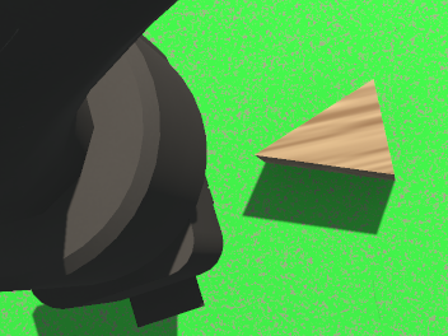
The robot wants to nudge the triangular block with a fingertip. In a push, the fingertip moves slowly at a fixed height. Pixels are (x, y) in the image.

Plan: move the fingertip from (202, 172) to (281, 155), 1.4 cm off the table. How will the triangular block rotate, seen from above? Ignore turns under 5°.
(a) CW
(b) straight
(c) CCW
b
